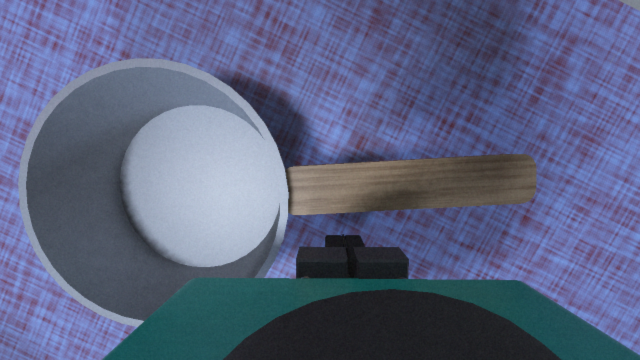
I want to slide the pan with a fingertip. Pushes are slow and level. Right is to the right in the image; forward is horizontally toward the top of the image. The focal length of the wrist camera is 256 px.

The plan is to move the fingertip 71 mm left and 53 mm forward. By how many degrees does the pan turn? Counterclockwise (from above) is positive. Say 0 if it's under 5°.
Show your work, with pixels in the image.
The push goes from (342, 252) to (219, 161).
In the image, it goes mostly left.
The center of mass is at (203, 190). Projected to the push's height, it's at (208, 189).
The push's line passes above the center of mass.
Pushing left, above the center of mass, turns it counterclockwise.
Answer: 32

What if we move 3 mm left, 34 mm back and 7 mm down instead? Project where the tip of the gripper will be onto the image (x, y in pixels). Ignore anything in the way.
(336, 302)

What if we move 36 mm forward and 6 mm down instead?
(342, 189)

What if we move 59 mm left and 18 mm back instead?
(242, 281)

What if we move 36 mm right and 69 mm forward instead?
(408, 132)
